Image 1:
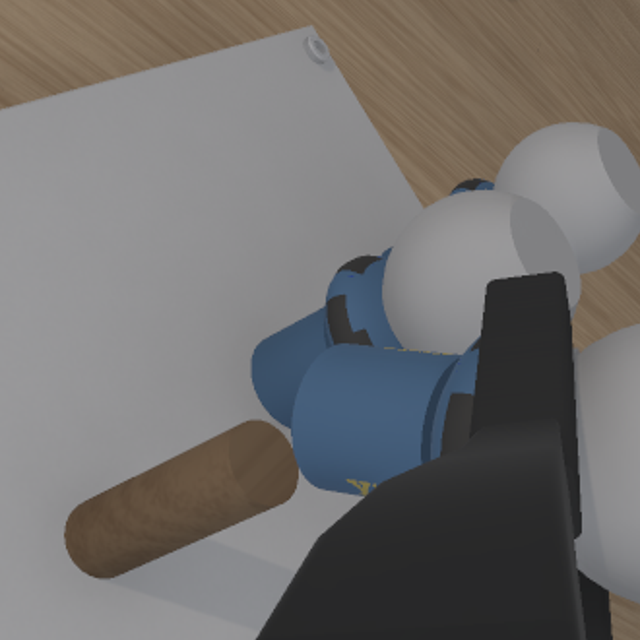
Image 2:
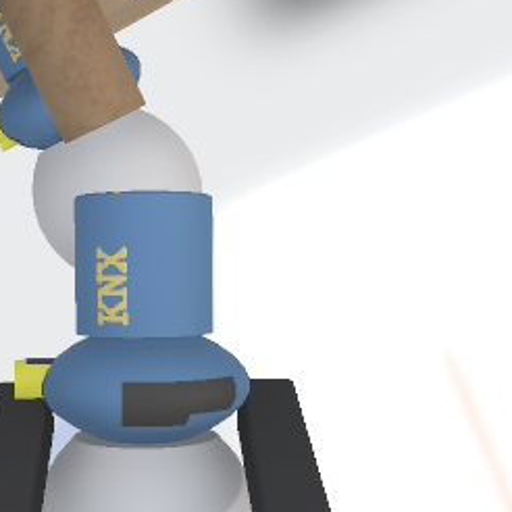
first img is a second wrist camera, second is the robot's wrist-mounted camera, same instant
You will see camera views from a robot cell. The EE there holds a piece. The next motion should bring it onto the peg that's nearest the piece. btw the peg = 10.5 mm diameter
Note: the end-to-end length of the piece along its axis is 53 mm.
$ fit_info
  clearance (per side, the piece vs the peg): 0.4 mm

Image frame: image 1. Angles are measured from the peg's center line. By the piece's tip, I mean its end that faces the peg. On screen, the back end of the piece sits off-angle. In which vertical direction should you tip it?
Up
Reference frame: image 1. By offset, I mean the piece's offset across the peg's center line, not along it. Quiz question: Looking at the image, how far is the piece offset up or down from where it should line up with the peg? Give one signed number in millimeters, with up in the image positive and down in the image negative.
+1.3 mm
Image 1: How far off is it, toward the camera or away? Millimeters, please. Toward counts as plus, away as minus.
-3.2 mm
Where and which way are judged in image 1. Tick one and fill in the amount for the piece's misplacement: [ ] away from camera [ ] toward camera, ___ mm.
Away from camera, 3.2 mm
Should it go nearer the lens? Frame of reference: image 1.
Yes
